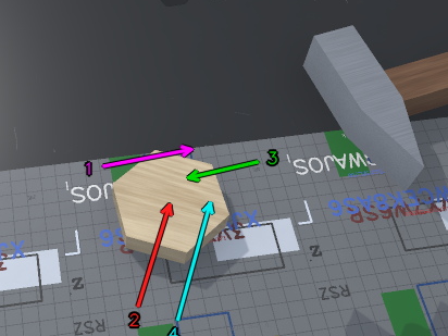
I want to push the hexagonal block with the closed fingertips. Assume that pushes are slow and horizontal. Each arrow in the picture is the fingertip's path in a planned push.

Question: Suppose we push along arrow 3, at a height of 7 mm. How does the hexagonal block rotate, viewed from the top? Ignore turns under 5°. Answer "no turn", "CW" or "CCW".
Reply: CCW

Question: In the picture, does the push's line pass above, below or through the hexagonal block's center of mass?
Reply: Above it

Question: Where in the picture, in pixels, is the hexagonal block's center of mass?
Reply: (169, 205)

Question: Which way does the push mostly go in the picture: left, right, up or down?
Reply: left
